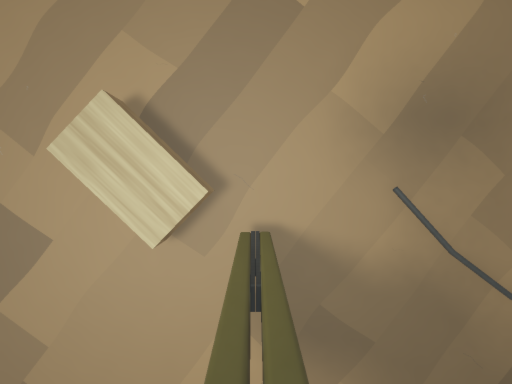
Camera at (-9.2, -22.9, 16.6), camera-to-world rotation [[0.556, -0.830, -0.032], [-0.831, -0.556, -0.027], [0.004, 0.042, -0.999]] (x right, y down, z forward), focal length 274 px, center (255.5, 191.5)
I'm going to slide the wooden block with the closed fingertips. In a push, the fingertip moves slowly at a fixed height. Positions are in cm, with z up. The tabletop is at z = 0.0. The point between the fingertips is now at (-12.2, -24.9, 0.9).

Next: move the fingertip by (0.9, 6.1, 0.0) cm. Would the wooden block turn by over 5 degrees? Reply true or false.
true

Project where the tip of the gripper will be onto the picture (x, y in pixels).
(174, 171)

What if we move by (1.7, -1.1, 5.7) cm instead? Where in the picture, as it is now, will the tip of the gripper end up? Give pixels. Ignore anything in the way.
(305, 257)
